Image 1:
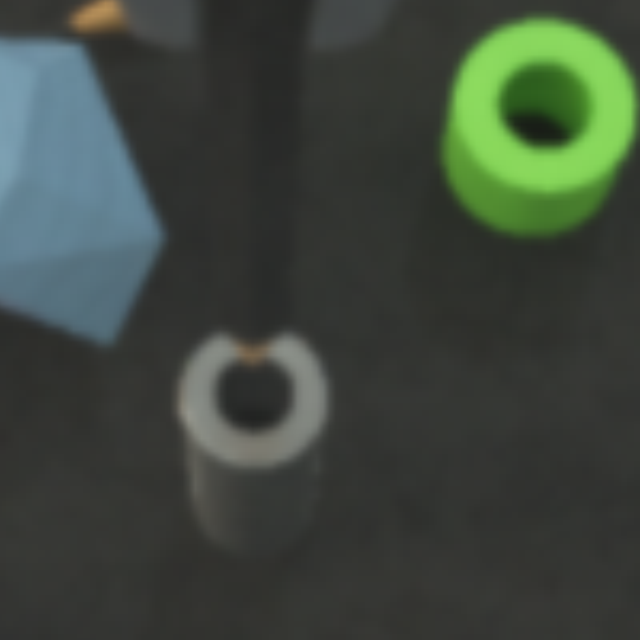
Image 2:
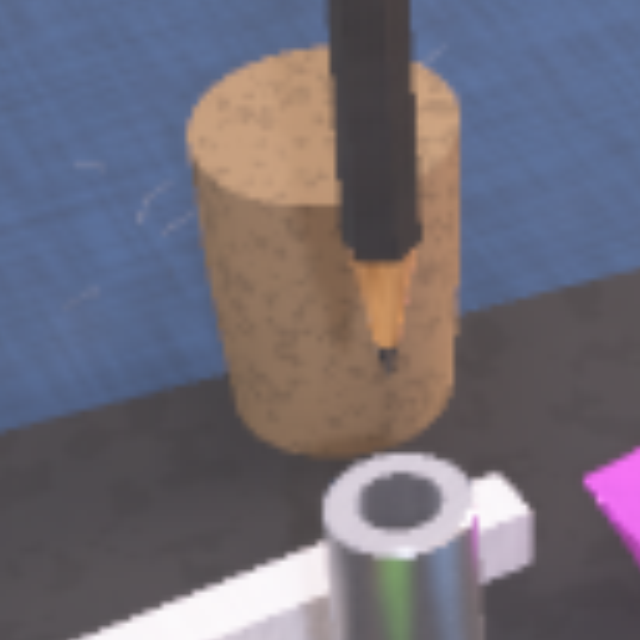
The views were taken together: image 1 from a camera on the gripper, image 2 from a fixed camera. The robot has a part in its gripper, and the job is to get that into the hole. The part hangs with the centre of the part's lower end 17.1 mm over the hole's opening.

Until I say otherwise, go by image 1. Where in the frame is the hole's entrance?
(254, 393)
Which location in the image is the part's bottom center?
(252, 362)
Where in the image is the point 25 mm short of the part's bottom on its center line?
(253, 288)
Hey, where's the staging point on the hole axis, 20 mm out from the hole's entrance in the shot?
(254, 347)
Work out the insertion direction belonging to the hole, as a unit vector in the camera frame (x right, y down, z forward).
[0.00, 0.44, 0.90]
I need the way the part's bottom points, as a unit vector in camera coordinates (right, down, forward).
[0.00, 0.47, 0.88]
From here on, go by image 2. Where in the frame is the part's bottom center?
(388, 373)
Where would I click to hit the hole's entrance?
(399, 501)
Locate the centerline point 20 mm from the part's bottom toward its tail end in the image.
(380, 225)
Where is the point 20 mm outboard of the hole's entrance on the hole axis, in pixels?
(389, 356)
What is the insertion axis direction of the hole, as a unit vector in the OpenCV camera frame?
[0.03, 0.89, 0.46]
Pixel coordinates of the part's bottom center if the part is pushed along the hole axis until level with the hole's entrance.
(396, 496)
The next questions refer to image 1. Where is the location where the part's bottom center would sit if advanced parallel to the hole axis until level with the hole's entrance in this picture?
(253, 401)
